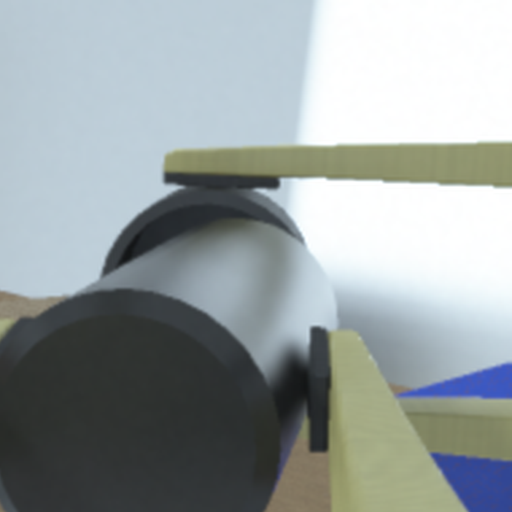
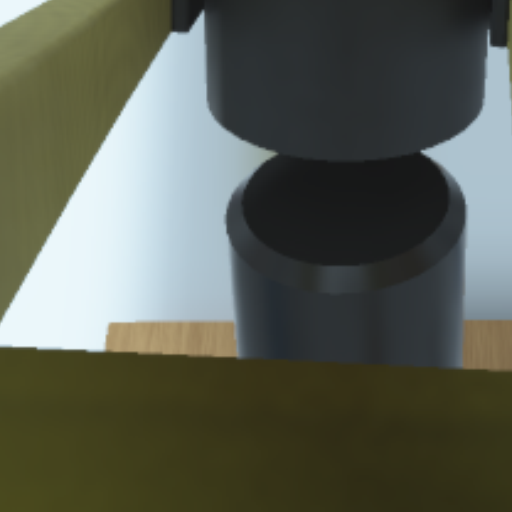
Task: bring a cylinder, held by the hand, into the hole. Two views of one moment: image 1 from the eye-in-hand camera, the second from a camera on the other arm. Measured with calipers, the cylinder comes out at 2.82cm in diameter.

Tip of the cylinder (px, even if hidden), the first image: (238, 317)
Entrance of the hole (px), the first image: (207, 300)
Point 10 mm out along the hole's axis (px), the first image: (202, 310)
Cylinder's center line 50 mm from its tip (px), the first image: (164, 400)
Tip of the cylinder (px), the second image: (346, 195)
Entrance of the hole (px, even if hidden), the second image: (346, 90)
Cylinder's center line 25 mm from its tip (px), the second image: (351, 354)
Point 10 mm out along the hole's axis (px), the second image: (345, 165)
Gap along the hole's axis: 11 mm
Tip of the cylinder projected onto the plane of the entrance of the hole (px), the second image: (347, 111)
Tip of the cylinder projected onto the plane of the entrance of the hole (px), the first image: (241, 305)

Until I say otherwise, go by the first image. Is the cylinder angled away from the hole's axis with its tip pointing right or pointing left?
Right

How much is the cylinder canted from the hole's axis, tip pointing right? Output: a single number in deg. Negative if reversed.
7

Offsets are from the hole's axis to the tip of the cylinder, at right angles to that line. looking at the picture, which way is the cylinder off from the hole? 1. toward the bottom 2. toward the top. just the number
1

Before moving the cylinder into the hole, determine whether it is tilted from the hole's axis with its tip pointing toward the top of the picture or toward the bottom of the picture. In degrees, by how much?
Up, 1 deg

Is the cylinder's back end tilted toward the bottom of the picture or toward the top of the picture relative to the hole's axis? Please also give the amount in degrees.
Down, 1 deg

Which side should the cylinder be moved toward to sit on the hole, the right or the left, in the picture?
left

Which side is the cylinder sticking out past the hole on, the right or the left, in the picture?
right

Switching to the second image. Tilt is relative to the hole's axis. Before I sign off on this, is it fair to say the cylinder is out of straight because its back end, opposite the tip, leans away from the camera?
Yes

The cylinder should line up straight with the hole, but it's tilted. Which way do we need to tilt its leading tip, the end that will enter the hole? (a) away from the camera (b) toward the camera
a
